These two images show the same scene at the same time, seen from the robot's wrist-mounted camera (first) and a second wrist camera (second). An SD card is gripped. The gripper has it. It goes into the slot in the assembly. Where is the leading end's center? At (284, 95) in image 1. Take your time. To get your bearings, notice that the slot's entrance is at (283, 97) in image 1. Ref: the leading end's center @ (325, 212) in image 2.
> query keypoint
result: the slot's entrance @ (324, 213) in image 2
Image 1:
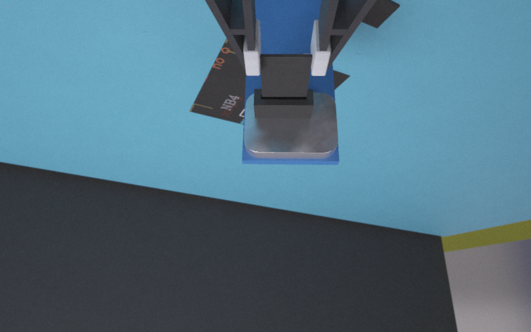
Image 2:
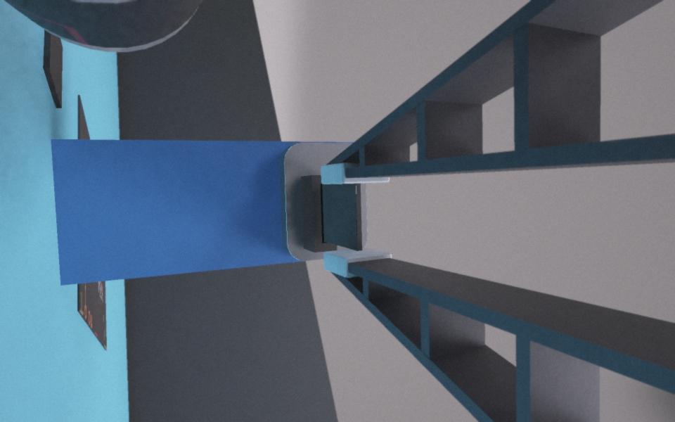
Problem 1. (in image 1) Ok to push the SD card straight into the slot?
Yes. It's lined up and straight, so slide it straight in.
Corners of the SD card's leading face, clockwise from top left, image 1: (262, 93), (306, 93), (306, 97), (262, 96)
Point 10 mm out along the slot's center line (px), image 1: (284, 86)
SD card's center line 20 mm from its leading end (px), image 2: (345, 215)
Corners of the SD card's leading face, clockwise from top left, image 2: (322, 184), (326, 184), (328, 241), (324, 241)
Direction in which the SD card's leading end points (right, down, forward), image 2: [-0.40, -0.04, 0.92]
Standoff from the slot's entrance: 1.3 mm
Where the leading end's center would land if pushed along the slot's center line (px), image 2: (324, 212)
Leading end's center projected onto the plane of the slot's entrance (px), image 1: (284, 96)
